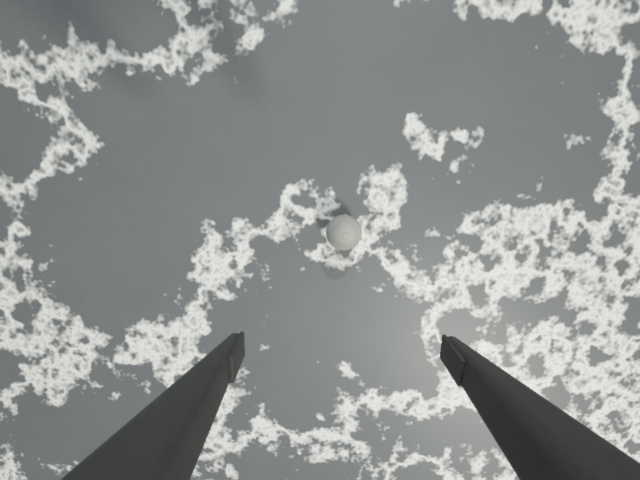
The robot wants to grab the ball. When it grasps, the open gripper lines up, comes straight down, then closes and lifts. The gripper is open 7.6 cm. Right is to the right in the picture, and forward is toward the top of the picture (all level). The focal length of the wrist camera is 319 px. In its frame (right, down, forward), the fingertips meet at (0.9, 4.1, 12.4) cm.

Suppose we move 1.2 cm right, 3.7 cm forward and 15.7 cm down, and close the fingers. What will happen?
The fingers miss it, and close on air.

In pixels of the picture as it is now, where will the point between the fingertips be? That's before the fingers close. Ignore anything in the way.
(344, 205)
